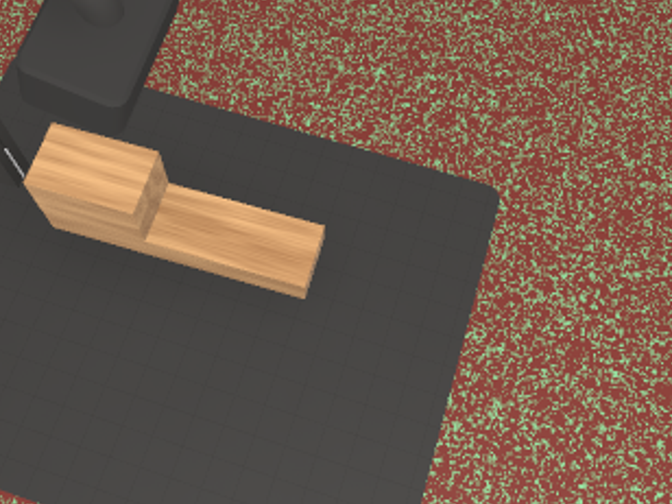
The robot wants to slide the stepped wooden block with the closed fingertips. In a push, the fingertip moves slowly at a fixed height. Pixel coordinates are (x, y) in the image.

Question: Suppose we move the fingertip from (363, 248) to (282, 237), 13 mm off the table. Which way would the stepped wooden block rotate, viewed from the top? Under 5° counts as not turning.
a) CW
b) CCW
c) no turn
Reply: c
